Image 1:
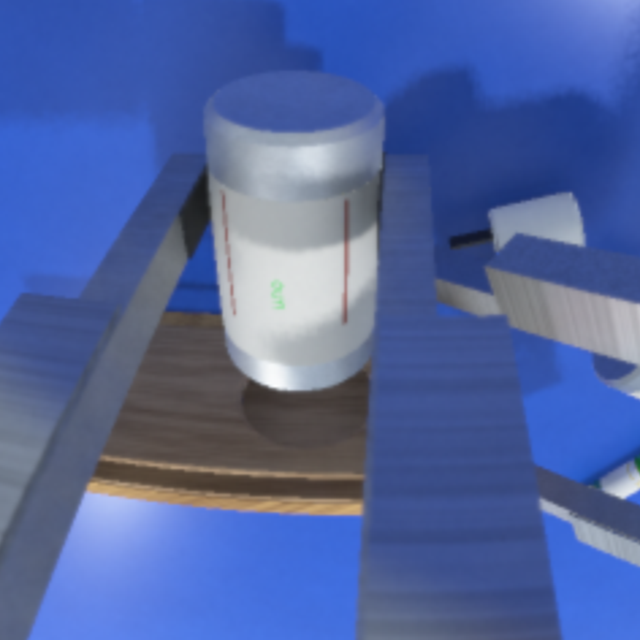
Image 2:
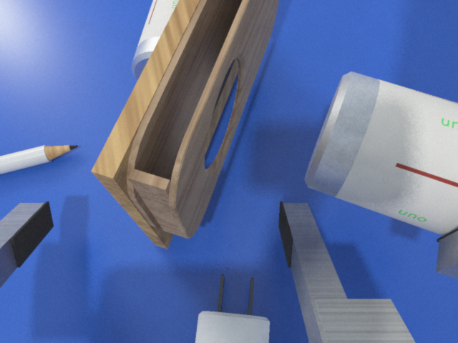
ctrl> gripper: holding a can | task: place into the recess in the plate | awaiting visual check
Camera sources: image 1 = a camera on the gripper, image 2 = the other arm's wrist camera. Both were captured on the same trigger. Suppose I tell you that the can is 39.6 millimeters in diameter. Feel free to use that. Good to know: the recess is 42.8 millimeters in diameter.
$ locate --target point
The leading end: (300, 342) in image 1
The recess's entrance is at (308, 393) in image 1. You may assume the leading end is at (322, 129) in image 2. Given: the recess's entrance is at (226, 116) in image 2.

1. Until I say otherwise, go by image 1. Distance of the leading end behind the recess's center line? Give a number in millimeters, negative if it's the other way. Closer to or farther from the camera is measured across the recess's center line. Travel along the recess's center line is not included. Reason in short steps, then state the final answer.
Image 1: leading end at (300, 342), recess at (308, 393)
Image 2: leading end at (322, 129), recess at (226, 116)
Let g be the gap along the axis, d the offset away from image 1's camera, and s the offset to the right in image 1
s ≈ -0.3 mm
In image 1 it looks 14.1 mm out along the axis: 0.69 g + 0.73 d = 14.1
In image 2 it looks 31.8 mm out along the axis: 0.98 g + 0.17 d - 0.06 s = 31.8
Solving: g = 34.8 mm, d = -13.6 mm
Final answer: -13.6
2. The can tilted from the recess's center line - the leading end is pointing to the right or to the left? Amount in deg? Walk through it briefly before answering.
Leading end at (300, 342)
50 mm back along its center line: (295, 182)
If it were straight, that would be at (282, 182)
The difference has a component of 12.5 px to the right
At about 4.32 px/mm, that's 12.5 / 4.32 = 2.9 mm
Its tail end leans asin(2.9 / 50) = 3° that way, so its leading end points to the left
Final answer: 3° left
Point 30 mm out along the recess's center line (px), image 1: (298, 324)
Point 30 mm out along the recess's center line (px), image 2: (304, 138)
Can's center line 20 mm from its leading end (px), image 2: (383, 148)
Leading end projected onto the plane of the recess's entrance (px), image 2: (223, 101)
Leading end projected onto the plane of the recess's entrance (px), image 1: (311, 425)
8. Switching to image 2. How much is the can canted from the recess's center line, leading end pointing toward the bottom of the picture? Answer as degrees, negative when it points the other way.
-3
